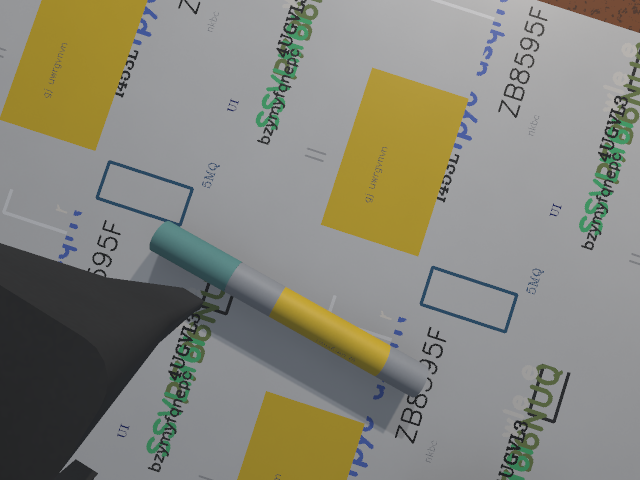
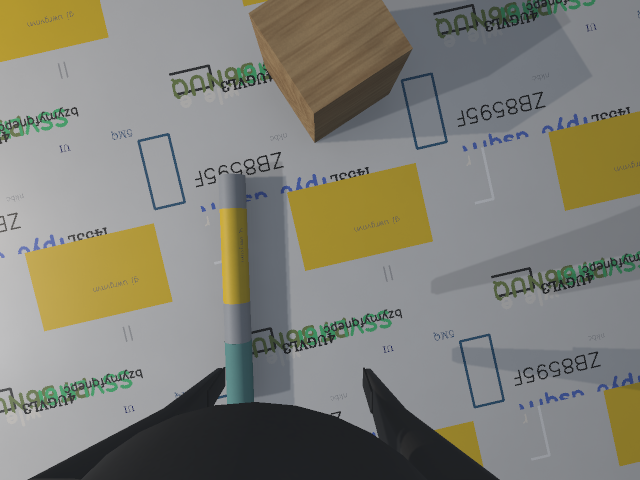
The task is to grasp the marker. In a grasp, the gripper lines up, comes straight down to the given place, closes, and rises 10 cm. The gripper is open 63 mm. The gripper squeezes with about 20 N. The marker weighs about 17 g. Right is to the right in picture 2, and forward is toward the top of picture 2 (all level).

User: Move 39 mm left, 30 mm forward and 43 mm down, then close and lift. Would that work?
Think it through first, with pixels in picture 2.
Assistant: Open fingertips: [176, 295] and [285, 295]
Their height above the table: 19 mm
Way in: clear.
Between the pads: nothing. They close 3 mm short of it.
Answer: No
